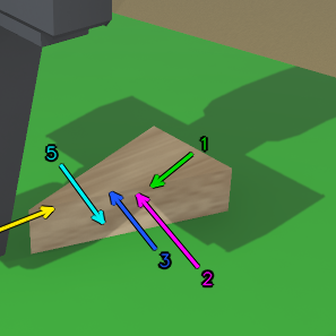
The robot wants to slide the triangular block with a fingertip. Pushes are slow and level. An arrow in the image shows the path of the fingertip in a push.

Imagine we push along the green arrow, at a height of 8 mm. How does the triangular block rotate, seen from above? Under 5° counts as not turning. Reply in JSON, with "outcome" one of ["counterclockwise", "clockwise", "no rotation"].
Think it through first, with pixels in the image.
The push goes from (191, 154) to (152, 185).
In the image, it goes mostly left.
The center of mass is at (140, 187). Projected to the push's height, it's at (140, 195).
The push's line passes through the center of mass.
Pushing left, through the center of mass, slides it with almost no turn.
Answer: {"outcome": "no rotation"}
